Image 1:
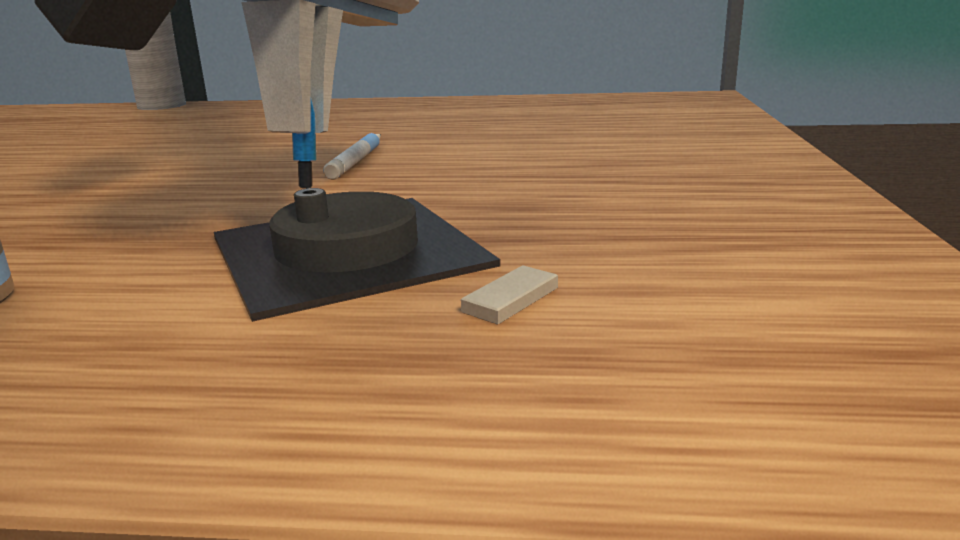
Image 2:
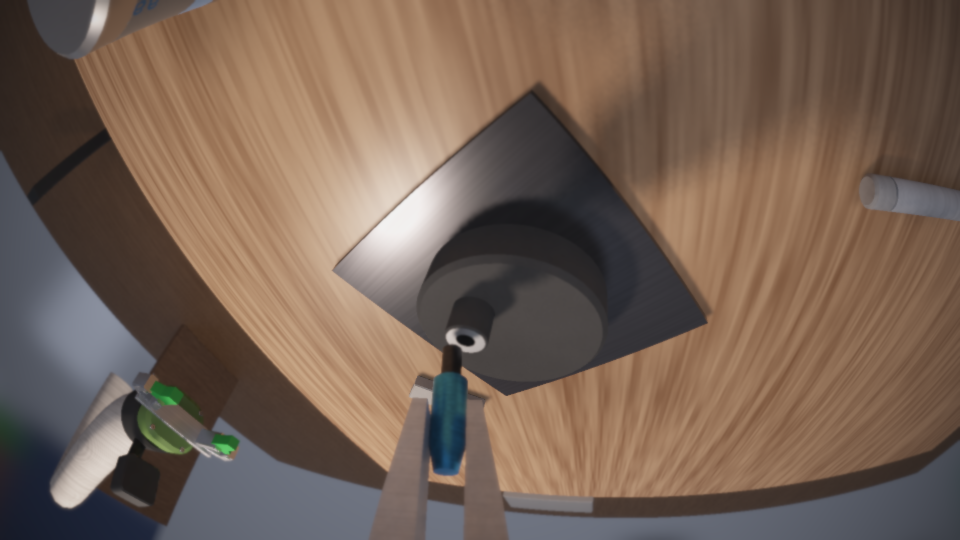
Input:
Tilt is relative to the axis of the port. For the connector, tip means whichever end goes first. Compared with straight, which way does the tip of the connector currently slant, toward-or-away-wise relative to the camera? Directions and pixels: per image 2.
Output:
Away from the camera

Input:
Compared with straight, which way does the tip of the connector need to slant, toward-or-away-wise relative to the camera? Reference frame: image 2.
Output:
Toward the camera

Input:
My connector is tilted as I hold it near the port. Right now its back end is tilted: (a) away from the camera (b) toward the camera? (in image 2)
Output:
b

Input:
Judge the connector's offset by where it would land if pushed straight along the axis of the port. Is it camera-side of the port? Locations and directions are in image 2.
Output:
No.

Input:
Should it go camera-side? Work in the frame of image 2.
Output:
Yes.

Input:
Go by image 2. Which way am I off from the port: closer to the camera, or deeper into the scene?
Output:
Deeper into the scene.

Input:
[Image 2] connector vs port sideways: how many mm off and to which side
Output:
2.9 mm, left

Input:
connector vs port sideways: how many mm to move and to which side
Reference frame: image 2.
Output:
2.9 mm, right

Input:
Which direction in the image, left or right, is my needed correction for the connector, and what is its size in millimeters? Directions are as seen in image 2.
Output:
Right, 2.9 mm

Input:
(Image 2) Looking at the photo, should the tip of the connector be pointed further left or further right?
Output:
It should be pointed further right.
